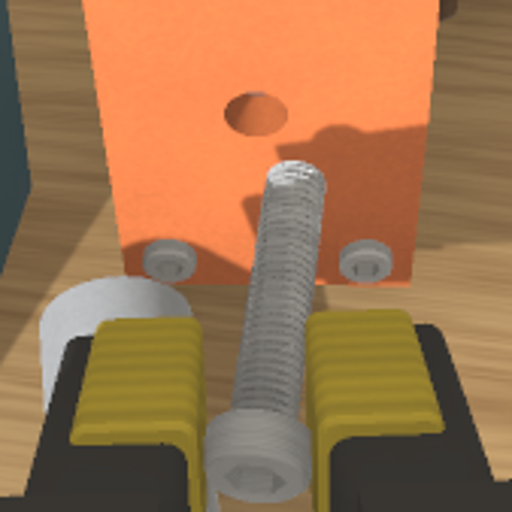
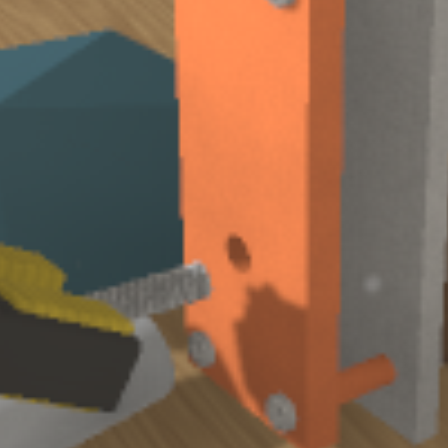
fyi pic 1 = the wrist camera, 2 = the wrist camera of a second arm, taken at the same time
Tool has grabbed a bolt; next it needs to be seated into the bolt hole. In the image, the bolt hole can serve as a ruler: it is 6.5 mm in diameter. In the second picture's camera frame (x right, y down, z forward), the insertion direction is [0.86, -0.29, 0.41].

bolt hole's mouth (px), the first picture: [256, 114]
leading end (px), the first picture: [296, 179]
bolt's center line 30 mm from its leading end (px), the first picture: [259, 447]
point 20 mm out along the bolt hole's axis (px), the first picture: [252, 270]
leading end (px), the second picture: [203, 279]
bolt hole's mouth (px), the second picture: [238, 254]
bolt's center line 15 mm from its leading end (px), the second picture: [114, 306]
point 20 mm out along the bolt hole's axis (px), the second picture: [130, 293]
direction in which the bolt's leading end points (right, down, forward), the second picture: [0.91, -0.25, 0.33]
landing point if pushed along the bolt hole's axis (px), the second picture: [253, 261]
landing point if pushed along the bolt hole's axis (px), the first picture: [295, 110]

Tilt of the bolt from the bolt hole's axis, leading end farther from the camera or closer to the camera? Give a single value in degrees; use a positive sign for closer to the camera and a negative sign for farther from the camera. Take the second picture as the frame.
4.9

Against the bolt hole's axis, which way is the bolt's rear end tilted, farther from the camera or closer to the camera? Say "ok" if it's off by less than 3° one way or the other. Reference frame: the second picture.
farther

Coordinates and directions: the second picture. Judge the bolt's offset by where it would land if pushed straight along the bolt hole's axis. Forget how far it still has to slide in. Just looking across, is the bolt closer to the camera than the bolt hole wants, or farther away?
closer

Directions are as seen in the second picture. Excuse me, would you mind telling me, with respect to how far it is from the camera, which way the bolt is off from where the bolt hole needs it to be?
Too near the camera

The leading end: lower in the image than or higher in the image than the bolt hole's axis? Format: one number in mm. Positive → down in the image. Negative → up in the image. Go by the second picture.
1.8

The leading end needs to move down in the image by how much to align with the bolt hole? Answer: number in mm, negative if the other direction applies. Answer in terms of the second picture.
-1.8

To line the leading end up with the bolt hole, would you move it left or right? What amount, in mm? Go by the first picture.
left, 4.0 mm

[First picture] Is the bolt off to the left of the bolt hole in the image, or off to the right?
It's off to the right.

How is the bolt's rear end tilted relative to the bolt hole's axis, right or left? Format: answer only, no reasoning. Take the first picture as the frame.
left
